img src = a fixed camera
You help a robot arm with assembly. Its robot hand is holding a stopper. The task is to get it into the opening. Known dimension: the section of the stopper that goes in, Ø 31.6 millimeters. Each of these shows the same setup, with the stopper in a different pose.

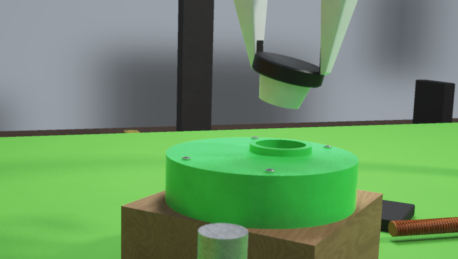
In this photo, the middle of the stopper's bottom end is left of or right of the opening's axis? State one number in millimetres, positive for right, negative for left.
-2
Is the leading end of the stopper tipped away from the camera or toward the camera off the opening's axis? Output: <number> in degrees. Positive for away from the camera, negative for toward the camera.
6
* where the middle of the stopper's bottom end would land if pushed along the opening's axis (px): [277, 144]
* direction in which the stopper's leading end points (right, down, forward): [-0.24, 0.93, 0.27]

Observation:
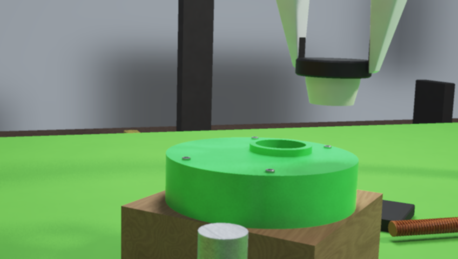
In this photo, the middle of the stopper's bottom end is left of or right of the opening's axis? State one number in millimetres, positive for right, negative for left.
29
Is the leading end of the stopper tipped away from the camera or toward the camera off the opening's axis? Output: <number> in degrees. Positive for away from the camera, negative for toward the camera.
0
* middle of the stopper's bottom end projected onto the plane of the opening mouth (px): [328, 151]
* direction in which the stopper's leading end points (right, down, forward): [-0.03, 0.99, 0.16]

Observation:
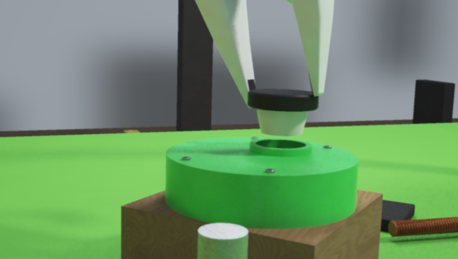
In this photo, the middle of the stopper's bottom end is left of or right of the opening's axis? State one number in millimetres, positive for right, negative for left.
0
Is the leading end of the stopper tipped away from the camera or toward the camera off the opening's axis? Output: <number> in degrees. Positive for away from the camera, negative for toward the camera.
0
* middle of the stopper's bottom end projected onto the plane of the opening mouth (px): [280, 143]
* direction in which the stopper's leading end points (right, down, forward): [-0.03, 0.99, 0.15]
